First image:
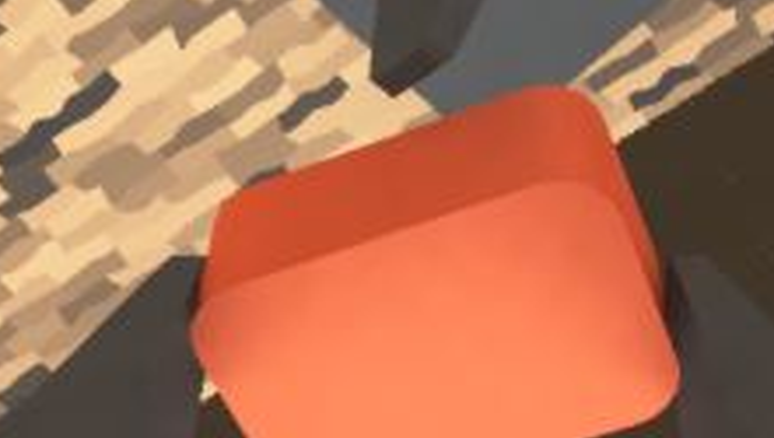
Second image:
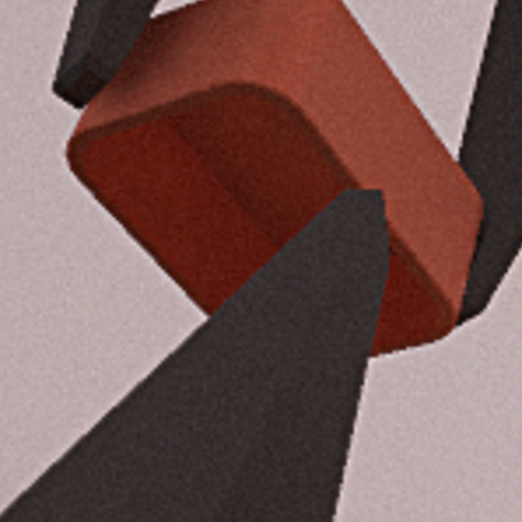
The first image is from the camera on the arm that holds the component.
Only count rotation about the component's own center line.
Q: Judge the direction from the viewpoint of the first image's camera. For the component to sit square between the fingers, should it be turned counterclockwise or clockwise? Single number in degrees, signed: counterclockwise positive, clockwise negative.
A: -22

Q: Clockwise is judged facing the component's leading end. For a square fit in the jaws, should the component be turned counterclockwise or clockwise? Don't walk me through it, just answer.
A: Counterclockwise
